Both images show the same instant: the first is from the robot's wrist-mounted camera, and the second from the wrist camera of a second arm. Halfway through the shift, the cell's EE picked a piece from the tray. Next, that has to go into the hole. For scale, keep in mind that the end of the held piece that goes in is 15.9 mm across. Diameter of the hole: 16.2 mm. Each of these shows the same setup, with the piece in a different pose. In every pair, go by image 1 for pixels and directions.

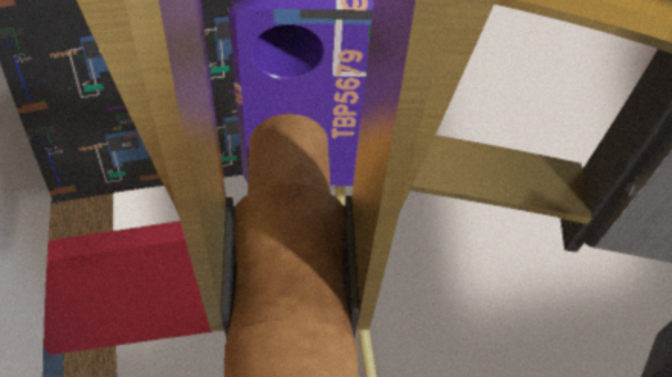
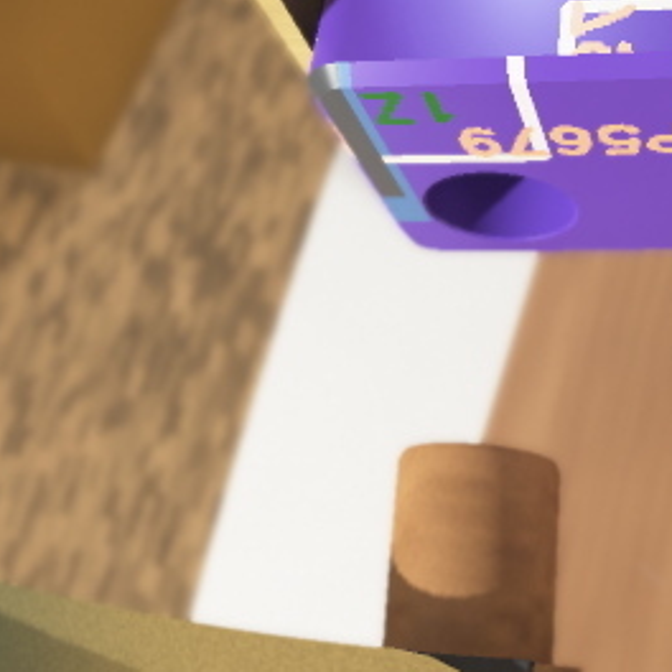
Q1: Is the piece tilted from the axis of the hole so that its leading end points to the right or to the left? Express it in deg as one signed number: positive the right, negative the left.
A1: 0
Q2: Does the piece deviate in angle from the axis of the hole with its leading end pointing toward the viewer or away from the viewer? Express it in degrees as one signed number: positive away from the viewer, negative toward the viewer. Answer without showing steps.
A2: 0
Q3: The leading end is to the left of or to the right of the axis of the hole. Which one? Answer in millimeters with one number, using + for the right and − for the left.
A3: 0.0
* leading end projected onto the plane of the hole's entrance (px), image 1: [287, 52]
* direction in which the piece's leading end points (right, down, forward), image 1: [-0.02, -0.88, 0.47]

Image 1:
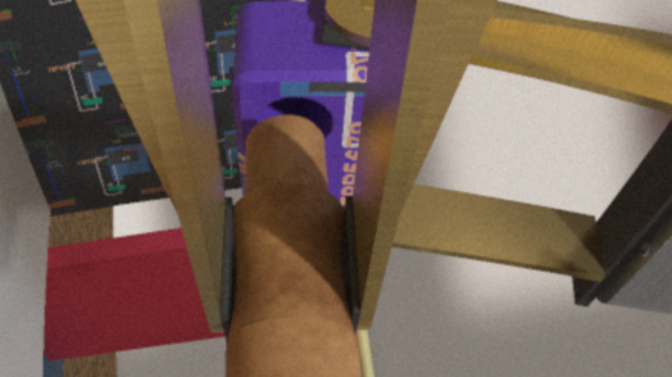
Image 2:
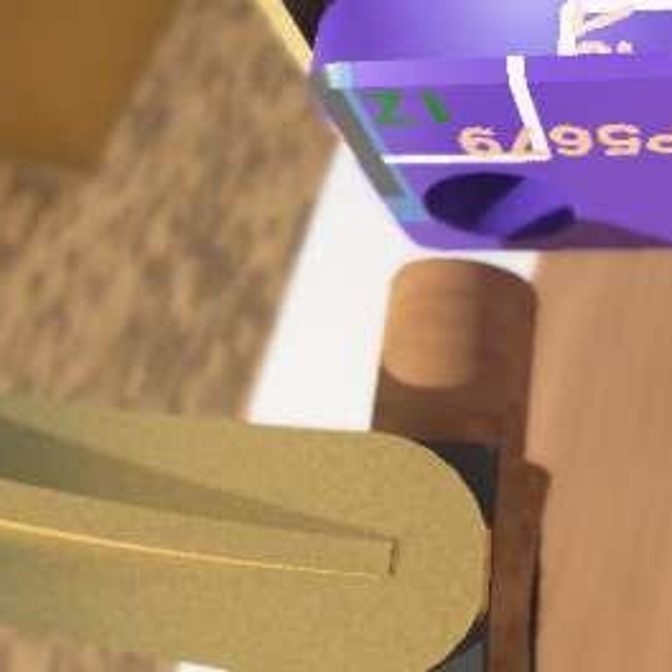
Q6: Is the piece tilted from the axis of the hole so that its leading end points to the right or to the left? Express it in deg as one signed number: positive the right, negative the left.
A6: -1
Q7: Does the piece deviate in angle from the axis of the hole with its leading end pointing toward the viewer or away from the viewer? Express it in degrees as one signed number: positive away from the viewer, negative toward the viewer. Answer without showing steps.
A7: 1
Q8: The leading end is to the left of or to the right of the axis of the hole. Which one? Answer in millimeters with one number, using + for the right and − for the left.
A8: -2.1
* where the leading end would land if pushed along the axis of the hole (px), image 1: [285, 112]
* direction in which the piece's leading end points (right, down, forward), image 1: [-0.04, -0.87, 0.49]

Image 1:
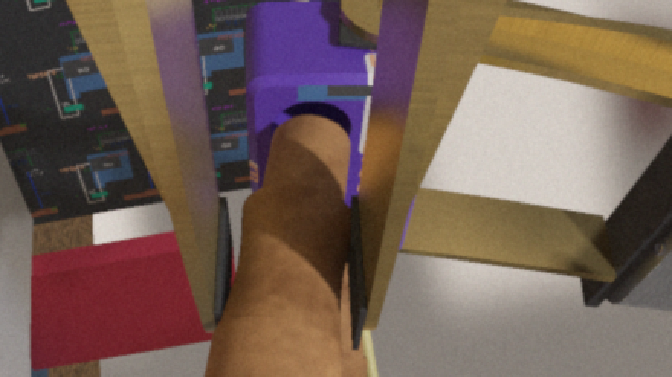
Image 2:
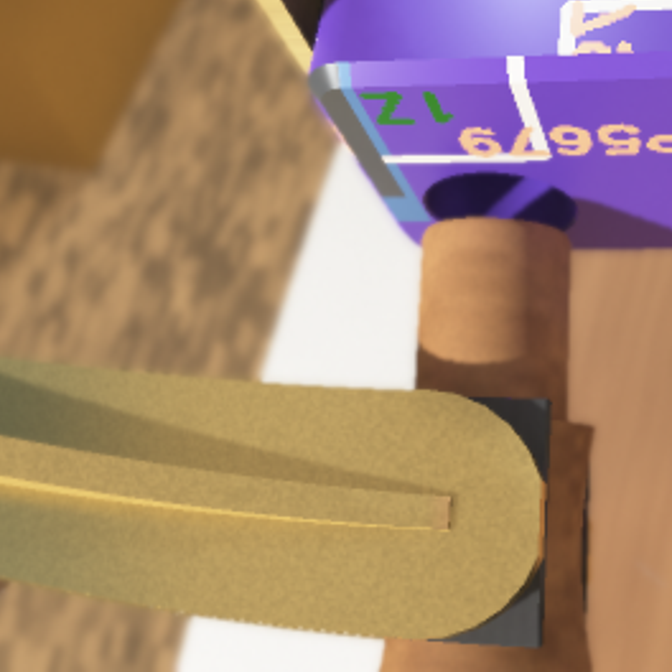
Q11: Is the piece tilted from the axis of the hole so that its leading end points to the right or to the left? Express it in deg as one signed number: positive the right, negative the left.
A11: 11
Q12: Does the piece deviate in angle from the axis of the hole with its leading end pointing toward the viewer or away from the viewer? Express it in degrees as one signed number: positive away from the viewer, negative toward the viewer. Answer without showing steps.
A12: 1
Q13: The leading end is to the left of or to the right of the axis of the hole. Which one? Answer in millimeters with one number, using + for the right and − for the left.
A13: 0.0
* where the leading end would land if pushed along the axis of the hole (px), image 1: [311, 130]
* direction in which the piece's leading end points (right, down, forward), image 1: [0.13, -0.87, 0.47]
